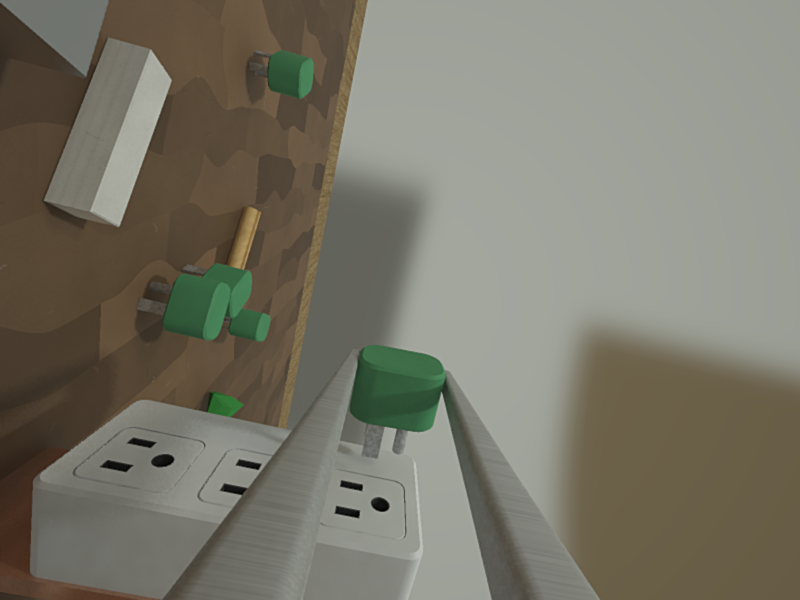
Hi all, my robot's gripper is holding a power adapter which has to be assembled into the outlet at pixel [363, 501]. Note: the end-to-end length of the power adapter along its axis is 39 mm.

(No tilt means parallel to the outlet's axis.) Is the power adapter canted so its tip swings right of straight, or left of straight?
Right

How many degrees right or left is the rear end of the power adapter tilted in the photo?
2° left.

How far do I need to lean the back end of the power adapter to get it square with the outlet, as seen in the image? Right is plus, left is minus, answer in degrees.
2°

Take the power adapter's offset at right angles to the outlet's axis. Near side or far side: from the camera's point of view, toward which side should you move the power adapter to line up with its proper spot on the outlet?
Near side

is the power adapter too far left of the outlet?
no

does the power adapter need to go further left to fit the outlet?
yes

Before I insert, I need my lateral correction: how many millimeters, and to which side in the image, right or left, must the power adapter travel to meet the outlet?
2 mm, left
